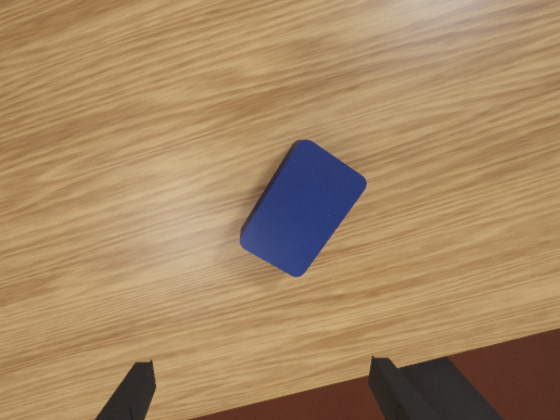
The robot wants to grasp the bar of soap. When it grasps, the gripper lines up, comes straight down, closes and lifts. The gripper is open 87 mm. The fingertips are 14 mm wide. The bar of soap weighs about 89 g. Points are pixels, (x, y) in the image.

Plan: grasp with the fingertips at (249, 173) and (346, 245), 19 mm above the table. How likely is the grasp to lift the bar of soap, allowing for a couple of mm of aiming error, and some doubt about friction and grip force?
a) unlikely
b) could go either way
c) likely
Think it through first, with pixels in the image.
Way in: clear.
The fingers overlap it by 5 mm from their tips.
Width at the pads: 55 mm
Once gripped, the pads press on it about 5° from head-on.
Weight: about 89 g
Center of mass: (298, 210), 1 mm horizontally from the middle of where it's gripped
The pads can hold that.
Answer: c
